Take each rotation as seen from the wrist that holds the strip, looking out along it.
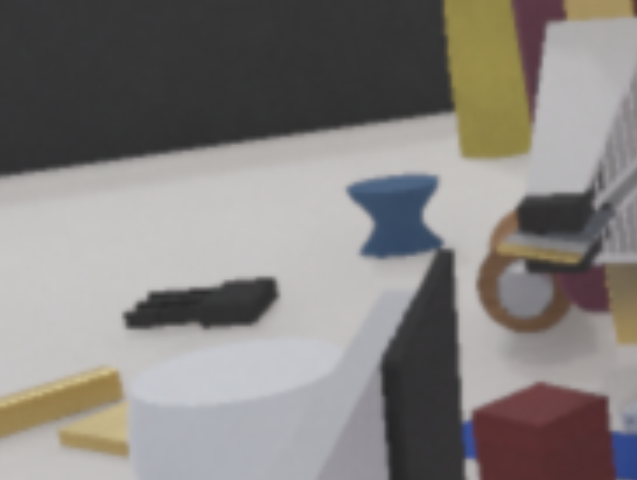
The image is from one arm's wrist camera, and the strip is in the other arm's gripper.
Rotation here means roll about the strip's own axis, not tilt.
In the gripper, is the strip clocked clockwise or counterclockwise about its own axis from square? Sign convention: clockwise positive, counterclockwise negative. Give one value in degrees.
-9
